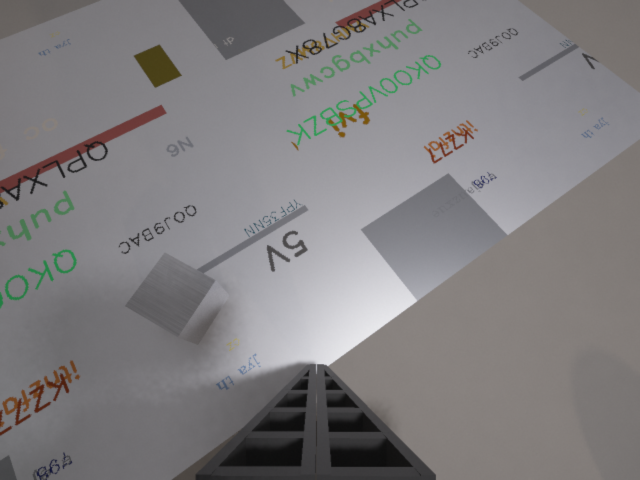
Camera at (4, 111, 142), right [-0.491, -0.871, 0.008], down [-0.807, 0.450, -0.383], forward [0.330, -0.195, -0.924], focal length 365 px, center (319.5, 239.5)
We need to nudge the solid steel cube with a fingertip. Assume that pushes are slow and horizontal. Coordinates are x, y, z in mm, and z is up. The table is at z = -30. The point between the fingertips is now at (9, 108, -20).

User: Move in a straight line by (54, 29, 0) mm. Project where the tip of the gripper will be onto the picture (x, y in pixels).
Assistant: (200, 298)

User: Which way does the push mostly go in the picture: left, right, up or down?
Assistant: left

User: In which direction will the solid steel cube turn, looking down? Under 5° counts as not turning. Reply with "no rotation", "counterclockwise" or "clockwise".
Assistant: counterclockwise
